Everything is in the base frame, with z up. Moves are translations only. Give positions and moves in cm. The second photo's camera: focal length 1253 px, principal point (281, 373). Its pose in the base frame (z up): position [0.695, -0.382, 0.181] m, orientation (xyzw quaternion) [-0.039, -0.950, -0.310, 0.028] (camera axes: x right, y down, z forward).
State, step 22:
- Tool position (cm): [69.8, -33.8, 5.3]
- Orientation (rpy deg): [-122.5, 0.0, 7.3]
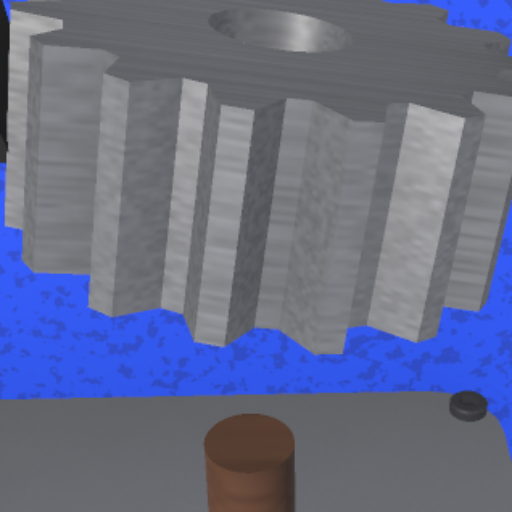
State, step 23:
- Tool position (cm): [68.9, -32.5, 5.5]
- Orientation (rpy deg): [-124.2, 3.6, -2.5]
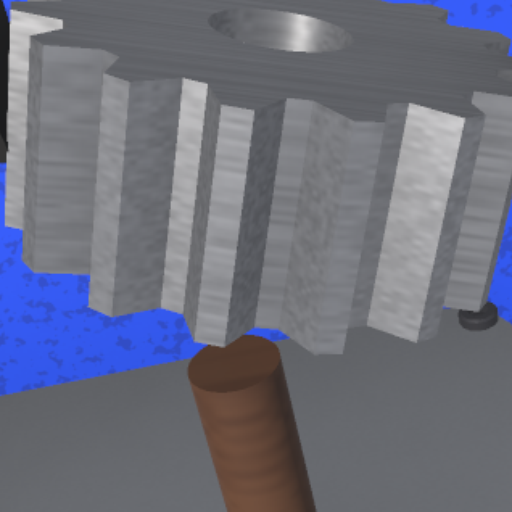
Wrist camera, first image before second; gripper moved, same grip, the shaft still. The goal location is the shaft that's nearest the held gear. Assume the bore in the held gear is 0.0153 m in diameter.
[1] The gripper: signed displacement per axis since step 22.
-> [-0.9, 1.3, 0.2]
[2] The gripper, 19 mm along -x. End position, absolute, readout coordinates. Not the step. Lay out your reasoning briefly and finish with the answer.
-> Now at [68.9, -32.5, 5.5]
Move by [-1.9, 0.0, 0.0]
x: 68.9 - 1.9 = 67.0
y: -32.5 + 0.0 = -32.5
z: 5.5 + 0.0 = 5.5
Final answer: [67.0, -32.5, 5.5]
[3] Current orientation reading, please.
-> [-124.2, 3.6, -2.5]
